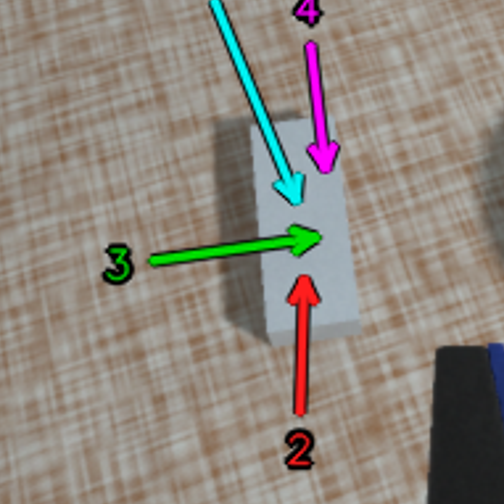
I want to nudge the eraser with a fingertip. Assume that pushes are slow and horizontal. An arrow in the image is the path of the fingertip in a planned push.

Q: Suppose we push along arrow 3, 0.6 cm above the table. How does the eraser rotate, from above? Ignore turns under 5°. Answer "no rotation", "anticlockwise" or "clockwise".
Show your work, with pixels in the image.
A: The push goes from (153, 260) to (315, 237).
In the image, it goes mostly right.
The center of mass is at (304, 226).
The push's line passes below the center of mass.
Pushing right, below the center of mass, turns it counterclockwise.
Answer: anticlockwise
